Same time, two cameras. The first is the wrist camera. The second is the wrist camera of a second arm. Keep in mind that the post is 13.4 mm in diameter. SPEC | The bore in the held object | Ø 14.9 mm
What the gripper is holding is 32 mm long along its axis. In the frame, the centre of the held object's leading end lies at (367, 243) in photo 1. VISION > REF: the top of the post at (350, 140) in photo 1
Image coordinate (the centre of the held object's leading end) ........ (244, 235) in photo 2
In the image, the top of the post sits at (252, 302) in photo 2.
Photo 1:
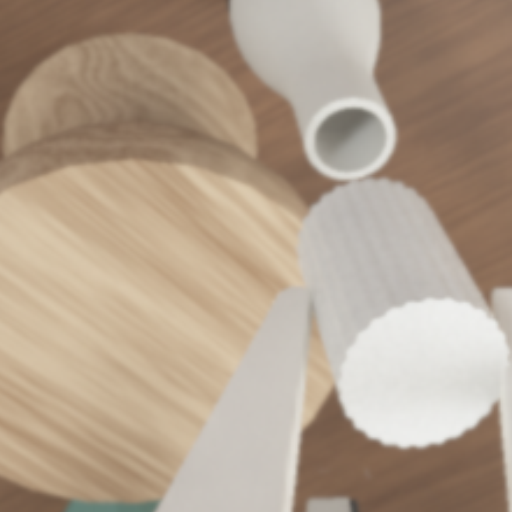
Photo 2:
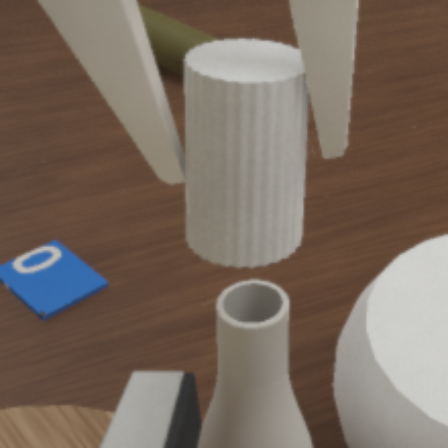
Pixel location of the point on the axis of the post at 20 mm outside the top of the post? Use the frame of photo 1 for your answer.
(376, 209)
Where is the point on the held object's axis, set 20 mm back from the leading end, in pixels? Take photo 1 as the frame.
(401, 319)
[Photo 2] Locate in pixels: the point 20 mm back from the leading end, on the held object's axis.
(247, 129)
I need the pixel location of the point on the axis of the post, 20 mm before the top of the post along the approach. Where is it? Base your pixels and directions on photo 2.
(252, 215)
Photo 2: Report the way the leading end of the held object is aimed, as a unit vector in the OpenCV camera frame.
[-0.09, 0.91, 0.41]
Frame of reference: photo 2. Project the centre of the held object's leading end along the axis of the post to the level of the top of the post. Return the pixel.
(245, 322)
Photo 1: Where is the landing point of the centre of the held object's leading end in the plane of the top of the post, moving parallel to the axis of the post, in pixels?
(343, 172)
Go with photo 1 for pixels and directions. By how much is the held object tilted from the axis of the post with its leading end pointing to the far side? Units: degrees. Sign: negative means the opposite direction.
+5
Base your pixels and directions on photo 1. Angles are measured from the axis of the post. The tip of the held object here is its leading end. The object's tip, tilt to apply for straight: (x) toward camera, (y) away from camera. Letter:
x
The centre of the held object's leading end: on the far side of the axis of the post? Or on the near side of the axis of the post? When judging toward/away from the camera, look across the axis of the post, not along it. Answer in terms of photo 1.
Far side
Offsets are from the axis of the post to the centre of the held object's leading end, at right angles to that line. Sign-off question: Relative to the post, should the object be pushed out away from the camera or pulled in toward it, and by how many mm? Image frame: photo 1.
In toward the camera, 4.9 mm
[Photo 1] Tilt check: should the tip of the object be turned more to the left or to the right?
right
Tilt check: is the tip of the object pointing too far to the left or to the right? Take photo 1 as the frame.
left
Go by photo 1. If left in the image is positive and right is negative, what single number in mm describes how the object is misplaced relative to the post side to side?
+2.5 mm
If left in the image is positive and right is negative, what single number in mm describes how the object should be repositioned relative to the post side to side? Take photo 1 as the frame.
-2.5 mm
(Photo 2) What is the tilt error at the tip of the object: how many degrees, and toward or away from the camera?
6° toward the camera
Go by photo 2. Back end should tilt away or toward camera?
toward
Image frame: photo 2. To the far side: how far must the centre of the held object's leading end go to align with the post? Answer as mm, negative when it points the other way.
+5.3
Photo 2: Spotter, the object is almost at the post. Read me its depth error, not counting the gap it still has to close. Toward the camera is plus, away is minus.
+5.3 mm
